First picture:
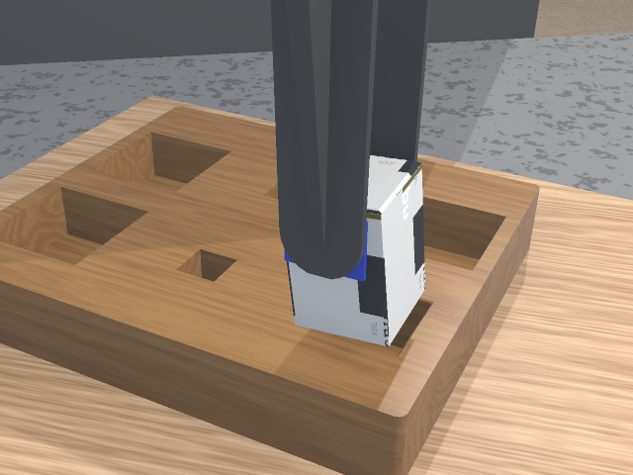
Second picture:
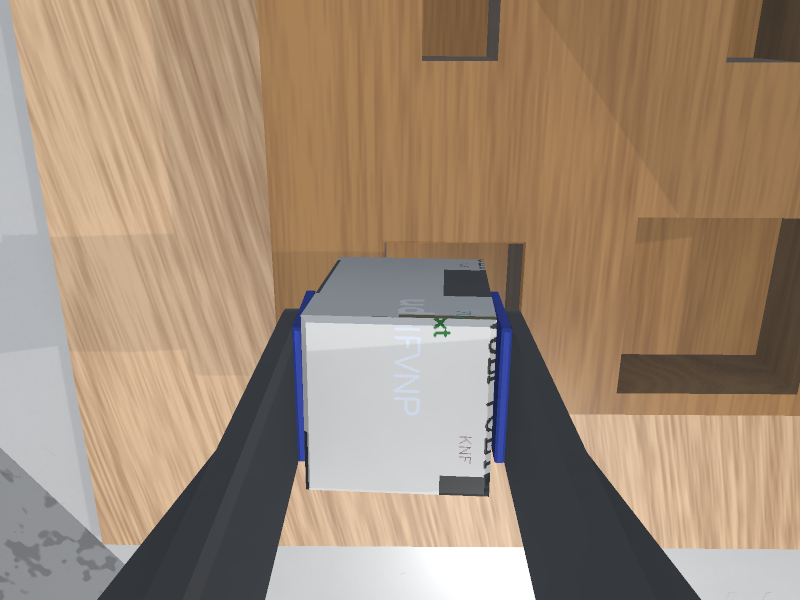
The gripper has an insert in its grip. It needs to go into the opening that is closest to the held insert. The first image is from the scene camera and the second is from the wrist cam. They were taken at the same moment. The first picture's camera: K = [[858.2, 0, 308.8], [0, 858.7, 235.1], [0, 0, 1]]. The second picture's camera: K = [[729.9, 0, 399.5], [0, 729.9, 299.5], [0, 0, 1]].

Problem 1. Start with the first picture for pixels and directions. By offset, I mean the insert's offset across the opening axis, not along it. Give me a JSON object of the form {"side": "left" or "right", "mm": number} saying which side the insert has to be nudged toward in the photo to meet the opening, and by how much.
{"side": "right", "mm": 2.5}
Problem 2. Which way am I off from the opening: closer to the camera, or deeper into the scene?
Closer to the camera.
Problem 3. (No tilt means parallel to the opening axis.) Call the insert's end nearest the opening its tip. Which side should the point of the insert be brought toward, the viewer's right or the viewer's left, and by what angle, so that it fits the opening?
The viewer's left, 6°
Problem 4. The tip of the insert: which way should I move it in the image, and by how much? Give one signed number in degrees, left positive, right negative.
6°
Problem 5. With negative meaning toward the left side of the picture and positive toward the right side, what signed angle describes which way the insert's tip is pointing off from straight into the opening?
+6°
